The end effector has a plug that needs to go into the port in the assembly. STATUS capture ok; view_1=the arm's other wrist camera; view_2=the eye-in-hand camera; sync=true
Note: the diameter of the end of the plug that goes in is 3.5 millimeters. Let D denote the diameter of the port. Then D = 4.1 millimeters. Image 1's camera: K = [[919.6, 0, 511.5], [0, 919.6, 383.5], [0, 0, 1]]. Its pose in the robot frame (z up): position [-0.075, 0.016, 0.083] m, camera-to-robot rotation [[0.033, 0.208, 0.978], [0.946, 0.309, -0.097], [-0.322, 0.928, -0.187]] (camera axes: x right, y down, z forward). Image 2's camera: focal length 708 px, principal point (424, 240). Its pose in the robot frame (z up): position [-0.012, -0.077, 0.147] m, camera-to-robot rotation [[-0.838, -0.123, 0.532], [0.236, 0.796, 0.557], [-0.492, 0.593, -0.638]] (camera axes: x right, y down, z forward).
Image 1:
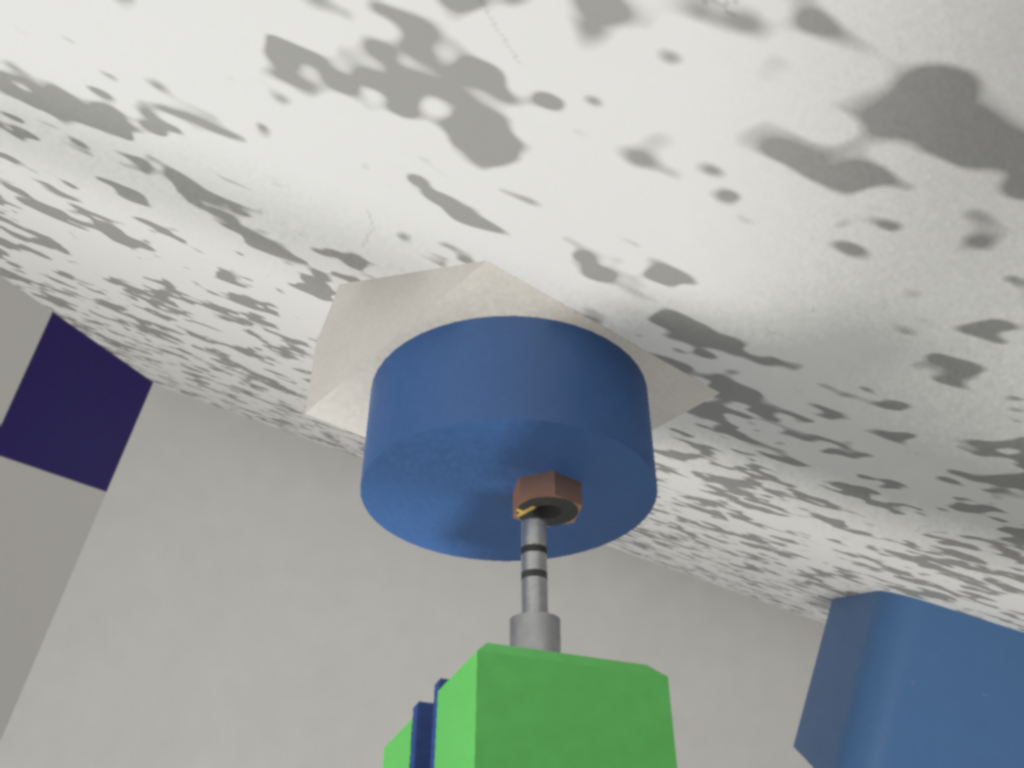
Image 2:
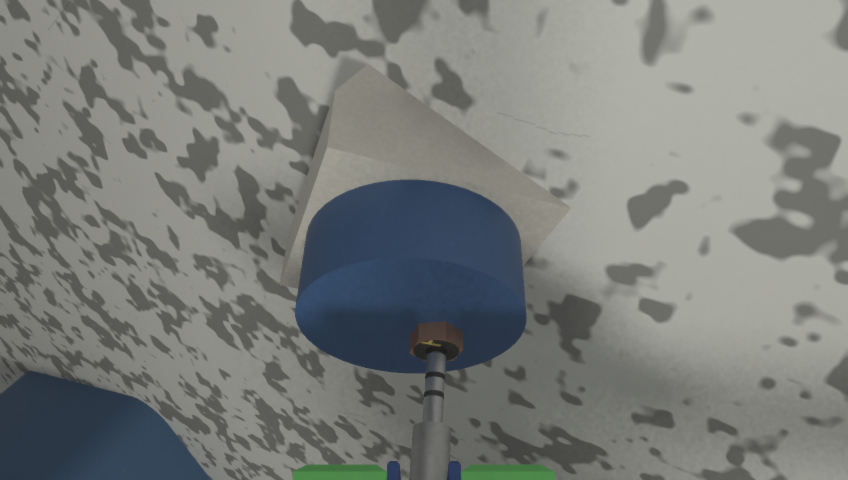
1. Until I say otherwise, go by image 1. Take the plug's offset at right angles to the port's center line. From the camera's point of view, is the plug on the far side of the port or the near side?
The near side

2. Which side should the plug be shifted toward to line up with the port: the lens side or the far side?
the far side

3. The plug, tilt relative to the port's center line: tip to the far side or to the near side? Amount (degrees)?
3° to the near side

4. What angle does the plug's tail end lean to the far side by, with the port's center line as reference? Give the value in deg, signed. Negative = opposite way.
3
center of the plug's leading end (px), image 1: (533, 520)
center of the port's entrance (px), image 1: (547, 511)
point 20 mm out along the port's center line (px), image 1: (550, 653)
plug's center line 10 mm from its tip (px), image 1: (534, 590)
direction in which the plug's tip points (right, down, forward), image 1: [0.00, -0.84, 0.54]
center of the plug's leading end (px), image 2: (436, 354)
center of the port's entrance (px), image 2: (436, 351)
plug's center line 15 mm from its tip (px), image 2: (431, 434)
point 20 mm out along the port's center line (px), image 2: (434, 457)
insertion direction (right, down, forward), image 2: [0.02, -0.81, 0.59]
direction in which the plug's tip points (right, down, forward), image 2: [0.06, -0.82, 0.58]
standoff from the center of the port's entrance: 1.7 mm
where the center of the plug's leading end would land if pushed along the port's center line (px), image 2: (436, 345)
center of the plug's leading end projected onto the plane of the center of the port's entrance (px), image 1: (533, 509)

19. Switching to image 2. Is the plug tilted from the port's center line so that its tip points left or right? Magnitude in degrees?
2° right

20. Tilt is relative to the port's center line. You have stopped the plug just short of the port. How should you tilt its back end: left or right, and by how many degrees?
Right, 2°
